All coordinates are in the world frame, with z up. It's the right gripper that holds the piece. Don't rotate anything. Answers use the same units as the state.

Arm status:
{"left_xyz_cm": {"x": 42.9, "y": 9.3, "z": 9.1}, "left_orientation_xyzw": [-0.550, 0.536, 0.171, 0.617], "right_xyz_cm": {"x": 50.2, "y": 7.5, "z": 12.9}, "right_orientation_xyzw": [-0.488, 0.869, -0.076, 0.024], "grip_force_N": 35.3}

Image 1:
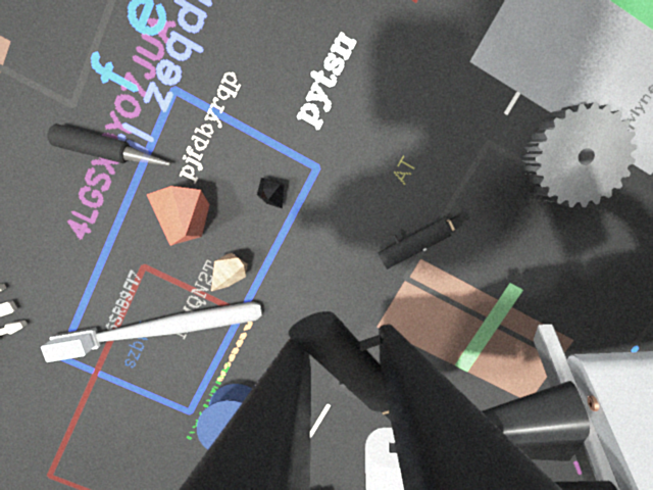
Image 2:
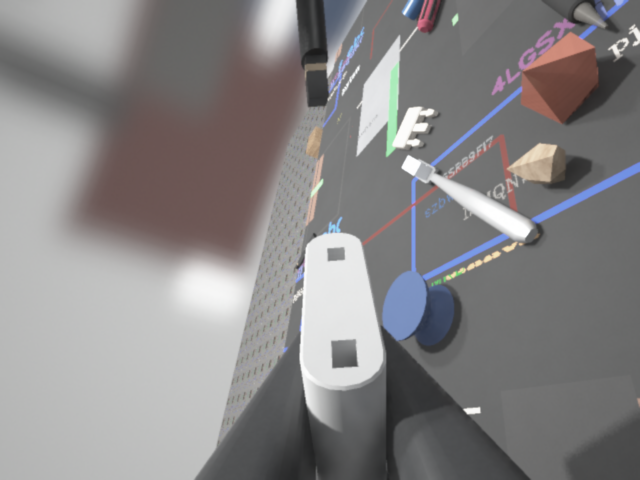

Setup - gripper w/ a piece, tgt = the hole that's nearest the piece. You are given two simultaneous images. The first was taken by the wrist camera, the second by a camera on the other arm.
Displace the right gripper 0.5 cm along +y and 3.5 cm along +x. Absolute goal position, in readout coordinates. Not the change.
{"x": 53.7, "y": 8.0, "z": 12.9}
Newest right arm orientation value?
[-0.488, 0.869, -0.076, 0.024]
